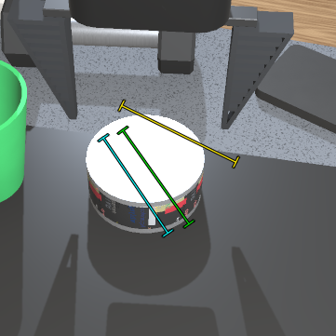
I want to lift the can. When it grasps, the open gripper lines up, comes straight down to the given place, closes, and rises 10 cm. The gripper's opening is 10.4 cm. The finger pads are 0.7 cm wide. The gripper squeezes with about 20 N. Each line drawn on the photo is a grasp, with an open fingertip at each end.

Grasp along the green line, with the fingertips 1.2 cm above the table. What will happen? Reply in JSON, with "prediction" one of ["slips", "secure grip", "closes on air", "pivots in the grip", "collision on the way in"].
{"prediction": "secure grip"}
